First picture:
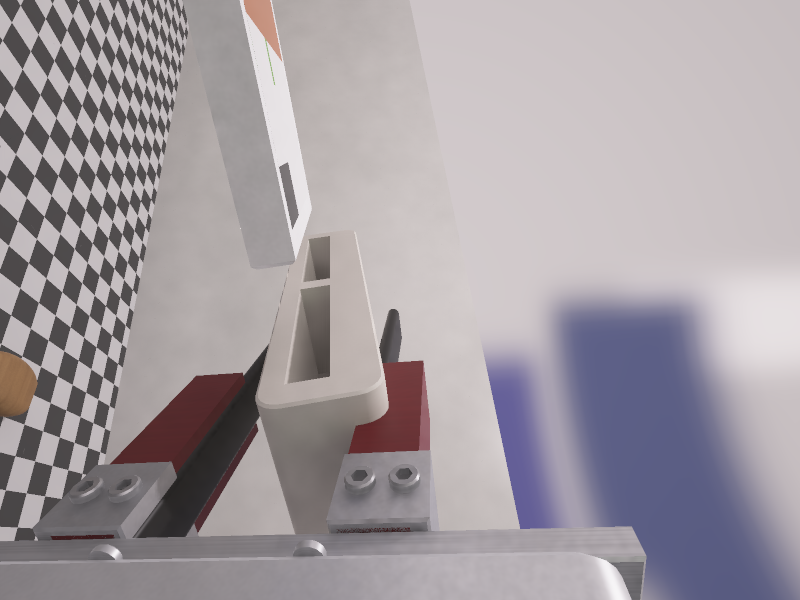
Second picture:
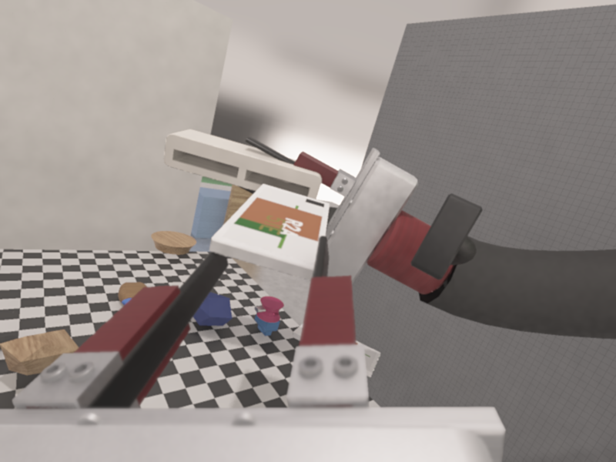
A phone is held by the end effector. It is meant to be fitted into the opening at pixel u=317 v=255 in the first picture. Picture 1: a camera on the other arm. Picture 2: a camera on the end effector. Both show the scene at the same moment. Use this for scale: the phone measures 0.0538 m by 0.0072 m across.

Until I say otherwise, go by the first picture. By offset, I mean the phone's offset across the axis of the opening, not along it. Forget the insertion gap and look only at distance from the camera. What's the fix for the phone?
Move it away from the camera.
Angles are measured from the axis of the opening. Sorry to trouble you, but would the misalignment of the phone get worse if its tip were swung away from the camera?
No
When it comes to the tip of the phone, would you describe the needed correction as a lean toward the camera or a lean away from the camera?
Away
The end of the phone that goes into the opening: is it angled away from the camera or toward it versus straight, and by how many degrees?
Toward the camera, 3°
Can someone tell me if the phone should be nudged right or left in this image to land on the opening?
It should be nudged right.
